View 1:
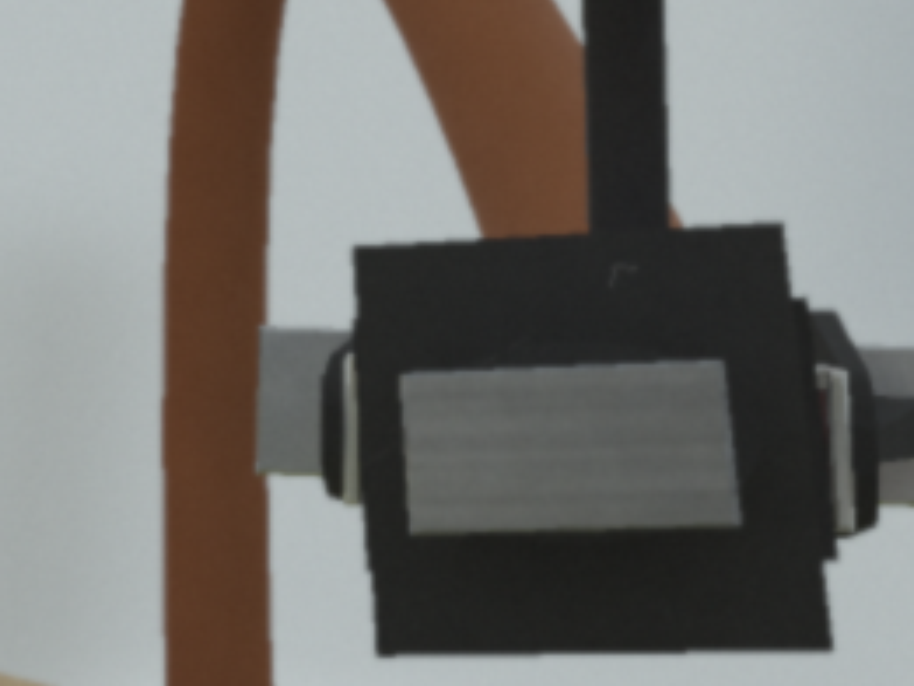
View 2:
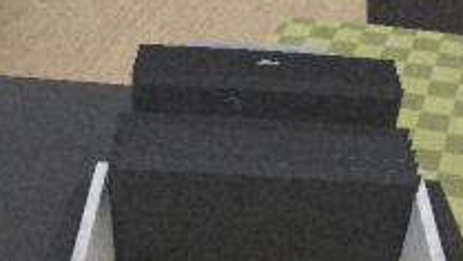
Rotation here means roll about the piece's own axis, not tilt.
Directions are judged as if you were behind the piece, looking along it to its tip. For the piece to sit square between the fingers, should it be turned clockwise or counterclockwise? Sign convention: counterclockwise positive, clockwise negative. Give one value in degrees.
4

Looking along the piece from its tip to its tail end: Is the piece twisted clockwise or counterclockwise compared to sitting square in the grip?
counterclockwise
